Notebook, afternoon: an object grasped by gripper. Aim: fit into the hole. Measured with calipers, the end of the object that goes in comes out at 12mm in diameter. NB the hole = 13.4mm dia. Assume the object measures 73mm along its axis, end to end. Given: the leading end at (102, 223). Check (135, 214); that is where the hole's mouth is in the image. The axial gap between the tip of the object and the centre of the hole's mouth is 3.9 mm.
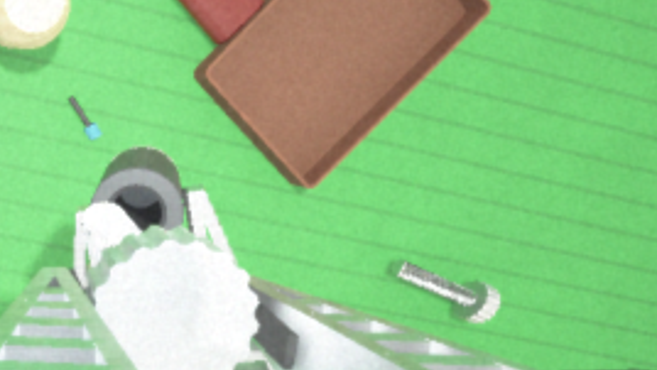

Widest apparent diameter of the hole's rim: 52 px
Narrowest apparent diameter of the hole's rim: 49 px
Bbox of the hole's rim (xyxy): [109, 189, 161, 239]
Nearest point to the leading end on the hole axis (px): (135, 217)
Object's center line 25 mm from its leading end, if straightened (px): (94, 247)
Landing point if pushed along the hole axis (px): (103, 220)
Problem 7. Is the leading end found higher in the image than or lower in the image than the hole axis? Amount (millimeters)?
2.0 mm lower
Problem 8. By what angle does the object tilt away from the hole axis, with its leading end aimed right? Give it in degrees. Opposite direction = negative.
-14
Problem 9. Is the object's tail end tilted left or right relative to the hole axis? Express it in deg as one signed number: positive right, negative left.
14
